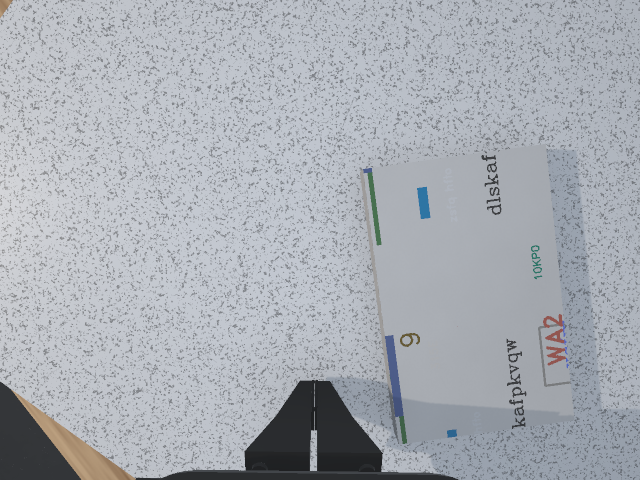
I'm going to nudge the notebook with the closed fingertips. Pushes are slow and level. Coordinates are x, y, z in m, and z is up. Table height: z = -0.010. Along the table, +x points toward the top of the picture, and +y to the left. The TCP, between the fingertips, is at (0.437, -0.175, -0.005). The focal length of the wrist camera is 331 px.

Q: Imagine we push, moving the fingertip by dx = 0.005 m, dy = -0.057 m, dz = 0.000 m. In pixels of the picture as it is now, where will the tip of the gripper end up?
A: (432, 381)

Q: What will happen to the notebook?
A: It slides, and turns counterclockwise by about 15° (seen from above).
